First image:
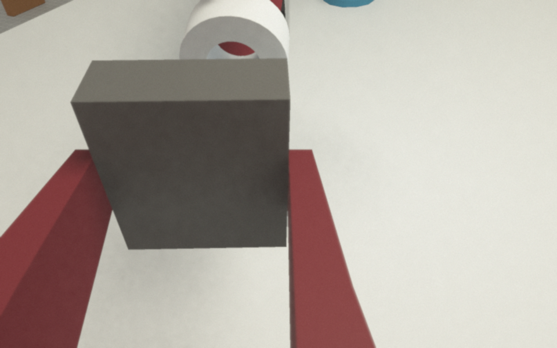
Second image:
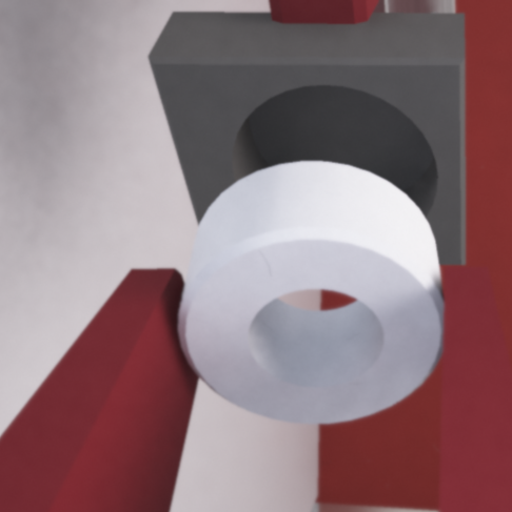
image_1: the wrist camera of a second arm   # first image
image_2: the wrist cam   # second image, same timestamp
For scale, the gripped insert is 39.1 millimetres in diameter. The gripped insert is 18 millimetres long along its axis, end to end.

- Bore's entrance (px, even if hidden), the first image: (201,134)
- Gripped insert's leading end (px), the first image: (233,64)
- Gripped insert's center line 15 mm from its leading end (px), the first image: (238,40)
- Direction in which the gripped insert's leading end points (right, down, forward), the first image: [-0.05, 0.78, -0.63]
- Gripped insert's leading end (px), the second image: (318,265)
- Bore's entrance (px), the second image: (336,176)
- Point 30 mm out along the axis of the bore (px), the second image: (318,275)
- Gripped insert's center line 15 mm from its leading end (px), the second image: (317,325)
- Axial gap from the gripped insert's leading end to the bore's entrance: 36.9 mm
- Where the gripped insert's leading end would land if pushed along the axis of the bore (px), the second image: (341,141)
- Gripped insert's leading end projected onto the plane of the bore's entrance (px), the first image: (228,129)
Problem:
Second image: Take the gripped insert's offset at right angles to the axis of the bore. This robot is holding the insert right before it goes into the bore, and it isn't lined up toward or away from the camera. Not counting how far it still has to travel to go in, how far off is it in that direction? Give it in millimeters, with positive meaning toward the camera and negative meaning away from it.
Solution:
+8.6 mm
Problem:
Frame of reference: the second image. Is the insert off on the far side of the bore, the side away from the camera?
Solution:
No
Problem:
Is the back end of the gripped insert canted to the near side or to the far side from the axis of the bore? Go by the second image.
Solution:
Near side
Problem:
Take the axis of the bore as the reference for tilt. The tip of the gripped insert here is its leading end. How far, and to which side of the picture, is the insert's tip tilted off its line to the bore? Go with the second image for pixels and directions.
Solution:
5° to the left
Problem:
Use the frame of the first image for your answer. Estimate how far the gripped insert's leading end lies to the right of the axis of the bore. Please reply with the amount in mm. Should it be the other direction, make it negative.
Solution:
7.9
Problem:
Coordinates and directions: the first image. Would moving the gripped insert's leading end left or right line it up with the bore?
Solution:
Left
